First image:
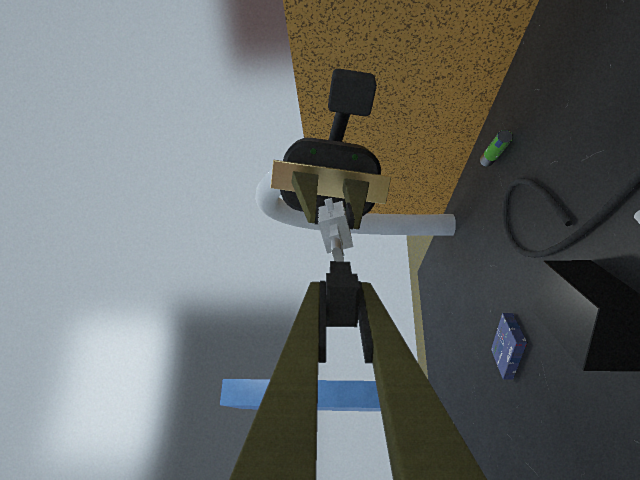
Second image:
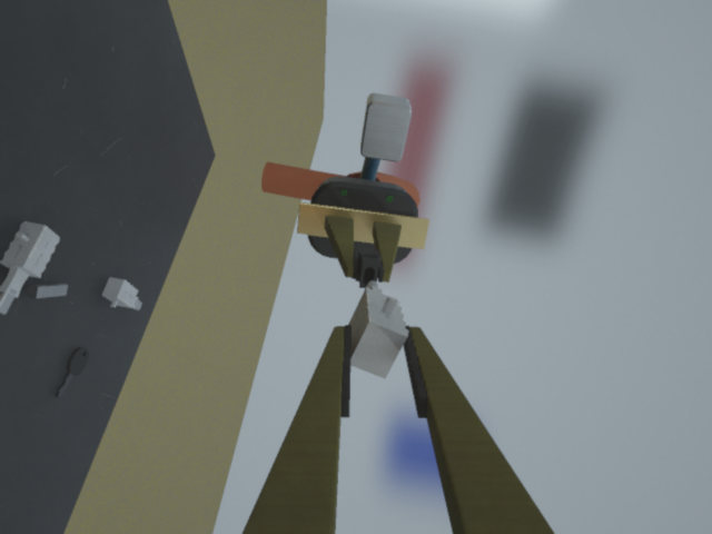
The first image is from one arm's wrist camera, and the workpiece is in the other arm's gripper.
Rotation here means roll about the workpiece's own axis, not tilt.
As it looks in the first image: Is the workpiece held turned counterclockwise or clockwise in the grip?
counterclockwise
